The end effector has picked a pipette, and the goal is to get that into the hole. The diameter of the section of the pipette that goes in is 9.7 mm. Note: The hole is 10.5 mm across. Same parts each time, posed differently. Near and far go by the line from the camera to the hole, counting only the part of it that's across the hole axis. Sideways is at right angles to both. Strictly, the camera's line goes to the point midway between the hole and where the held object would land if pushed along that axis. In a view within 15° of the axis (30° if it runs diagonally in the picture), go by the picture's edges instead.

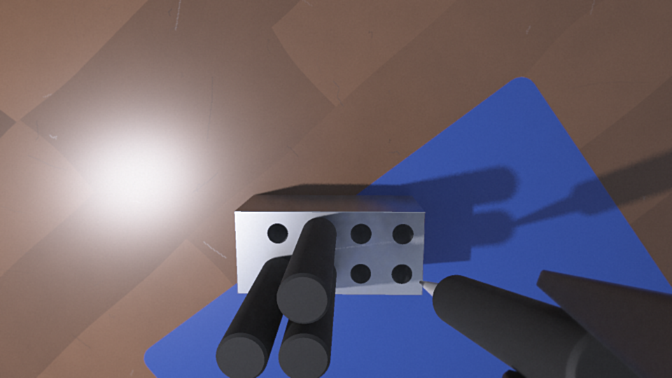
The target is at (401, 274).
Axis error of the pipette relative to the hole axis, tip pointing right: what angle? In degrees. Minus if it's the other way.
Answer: -11
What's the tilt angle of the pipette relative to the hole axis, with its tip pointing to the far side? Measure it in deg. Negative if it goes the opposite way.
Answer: 11

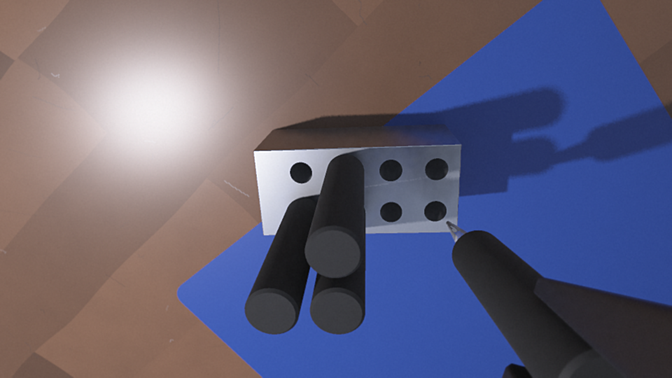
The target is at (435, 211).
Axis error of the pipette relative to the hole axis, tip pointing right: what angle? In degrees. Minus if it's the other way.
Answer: -6
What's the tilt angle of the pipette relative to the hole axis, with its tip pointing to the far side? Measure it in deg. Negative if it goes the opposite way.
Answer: 9

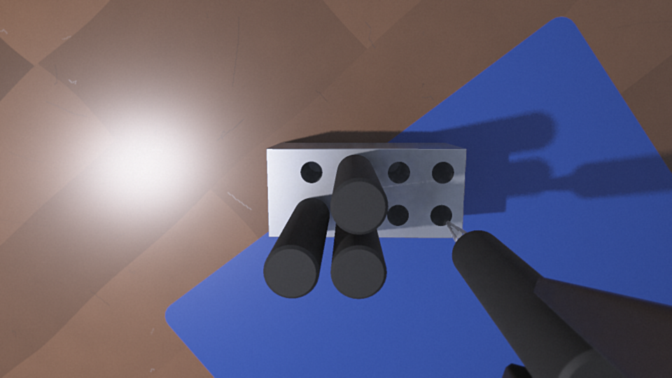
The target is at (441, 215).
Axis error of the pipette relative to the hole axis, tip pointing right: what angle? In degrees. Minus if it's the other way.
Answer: 0
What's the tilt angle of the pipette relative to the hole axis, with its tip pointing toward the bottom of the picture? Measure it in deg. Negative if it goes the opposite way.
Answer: 0

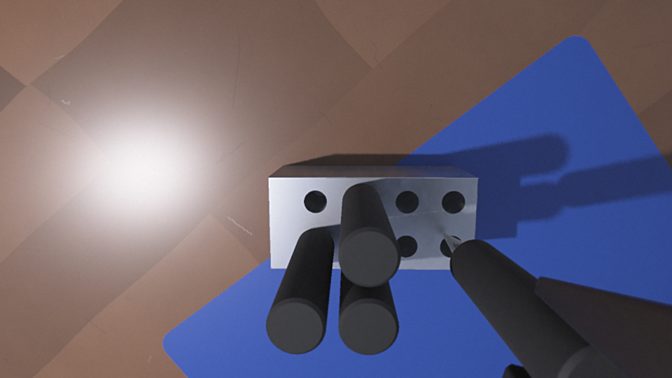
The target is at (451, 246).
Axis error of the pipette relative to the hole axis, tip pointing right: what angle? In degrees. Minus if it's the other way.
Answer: -1
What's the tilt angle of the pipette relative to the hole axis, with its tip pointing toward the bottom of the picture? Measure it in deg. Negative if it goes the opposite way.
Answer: 3

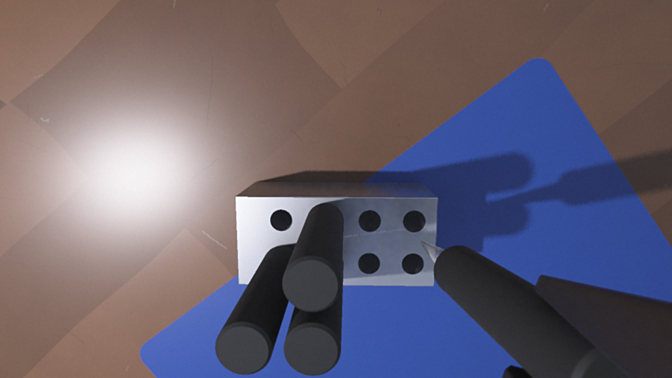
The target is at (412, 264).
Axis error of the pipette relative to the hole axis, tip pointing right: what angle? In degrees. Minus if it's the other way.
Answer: -8
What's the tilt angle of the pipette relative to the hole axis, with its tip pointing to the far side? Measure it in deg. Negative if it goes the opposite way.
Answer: 1

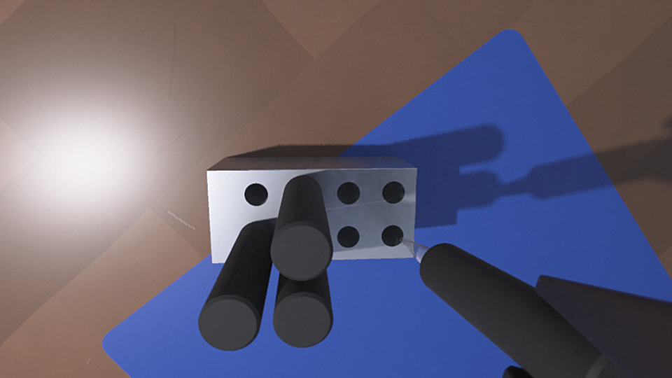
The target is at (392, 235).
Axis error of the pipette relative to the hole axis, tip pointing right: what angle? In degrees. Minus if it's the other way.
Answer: -6
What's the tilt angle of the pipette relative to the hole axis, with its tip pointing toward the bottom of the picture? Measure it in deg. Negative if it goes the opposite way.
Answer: 5

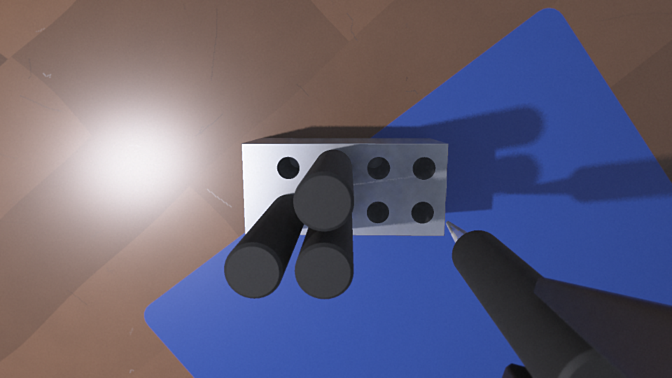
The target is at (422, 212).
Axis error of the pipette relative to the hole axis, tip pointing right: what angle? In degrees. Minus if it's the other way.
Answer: 0
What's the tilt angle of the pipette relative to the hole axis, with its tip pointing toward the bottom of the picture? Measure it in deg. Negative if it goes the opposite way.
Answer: 0
